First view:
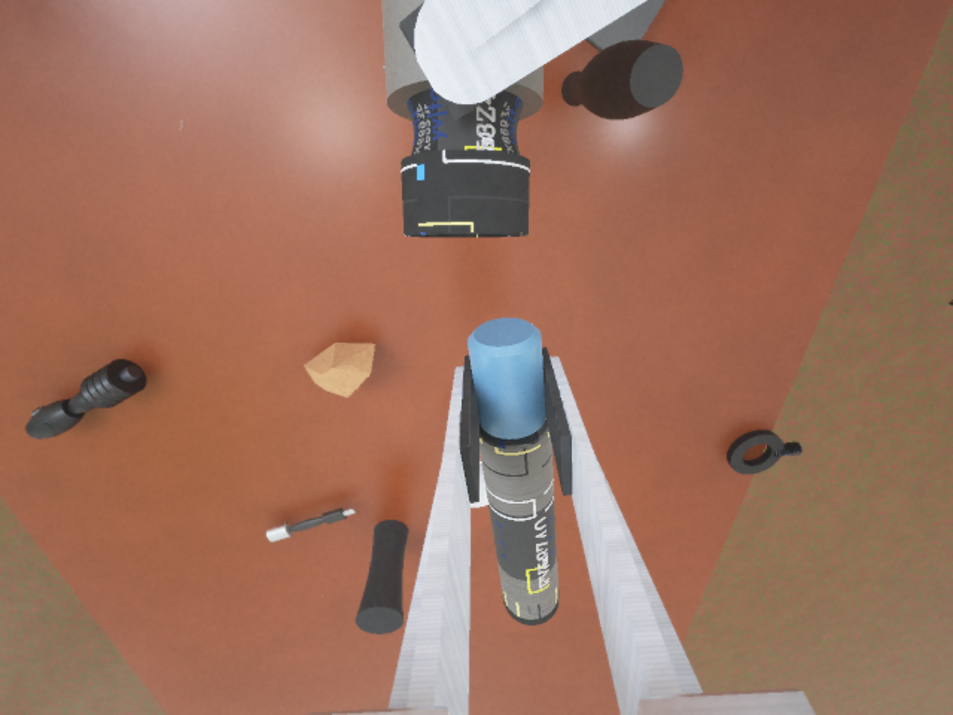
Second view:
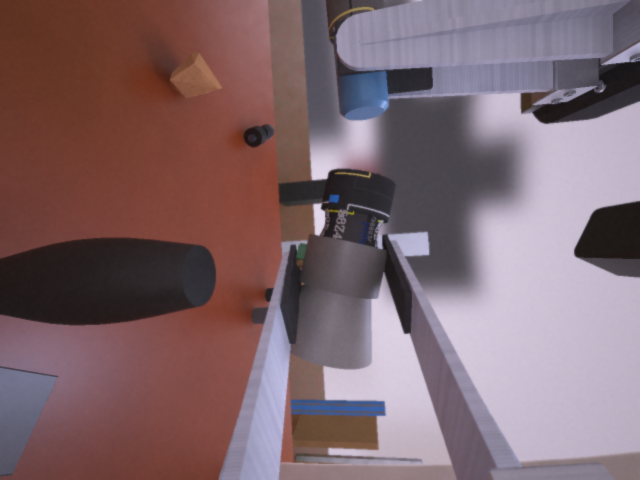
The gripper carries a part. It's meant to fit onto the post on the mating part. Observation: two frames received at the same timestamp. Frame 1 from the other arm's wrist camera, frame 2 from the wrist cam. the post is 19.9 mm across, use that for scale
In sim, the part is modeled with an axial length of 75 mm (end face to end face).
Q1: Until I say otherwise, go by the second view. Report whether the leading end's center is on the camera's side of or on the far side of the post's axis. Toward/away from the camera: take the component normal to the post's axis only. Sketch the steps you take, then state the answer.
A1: The second view: leading end at (361, 179), post at (364, 113)
The first view: leading end at (466, 236), post at (503, 331)
Let g be the gap along the axis, d the offset away from the second view's camera, and s the offset to the right in the second view
s ≈ -3.5 mm
In the second view it looks 26.3 mm out along the axis: 0.95 g + 0.31 d = 26.3
In the first view it looks -6.6 mm across the axis (right is positive): -1.0 d + 0.08 s = -6.6
Solving: g = 25.6 mm, d = 6.3 mm
Final answer: far side
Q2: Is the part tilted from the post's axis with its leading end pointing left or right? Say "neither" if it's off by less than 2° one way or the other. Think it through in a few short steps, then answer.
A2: Leading end at (361, 179)
50 mm back along its center line: (337, 290)
If it were straight, that would be at (371, 290)
The difference has a component of 32.6 px left
At about 2.25 px/mm, that's 32.6 / 2.25 = 14.5 mm
Its rear end leans asin(14.5 / 50) = 17° that way, so its leading end points right
Final answer: right
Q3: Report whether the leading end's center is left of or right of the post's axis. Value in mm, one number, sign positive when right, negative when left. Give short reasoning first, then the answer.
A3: Leading end at (361, 179), post at (364, 113)
Gap along the axis ≈ 25.7 mm
Pushed straight on, it lands at (356, 120)
Its miss has a component of 8.5 px left
Scale that way ≈ 2.4 px/mm
Offset = 8.5 / 2.4 = 3.5 mm
Final answer: -3.5
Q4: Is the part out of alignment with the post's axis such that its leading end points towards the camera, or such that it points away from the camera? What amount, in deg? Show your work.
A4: If it were straight, the part would be seen about 84° from end-on
It's seen about 76° from end-on
Its rear end leans 84 - 76 = 8° towards the camera, so its leading end points away from the camera
Final answer: away, 8°
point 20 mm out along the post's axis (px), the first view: (495, 259)
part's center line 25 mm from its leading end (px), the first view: (465, 123)
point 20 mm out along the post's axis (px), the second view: (368, 163)
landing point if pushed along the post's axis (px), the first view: (479, 328)
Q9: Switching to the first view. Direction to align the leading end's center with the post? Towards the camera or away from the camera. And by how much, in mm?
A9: towards, 3.2 mm
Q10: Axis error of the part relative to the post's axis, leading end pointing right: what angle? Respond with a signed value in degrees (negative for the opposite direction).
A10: -7
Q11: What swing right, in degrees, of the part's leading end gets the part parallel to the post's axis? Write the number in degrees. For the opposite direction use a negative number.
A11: 7
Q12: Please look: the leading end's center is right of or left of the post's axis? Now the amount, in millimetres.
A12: left, 6.5 mm
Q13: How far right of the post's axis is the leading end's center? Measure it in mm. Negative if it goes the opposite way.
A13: -6.5
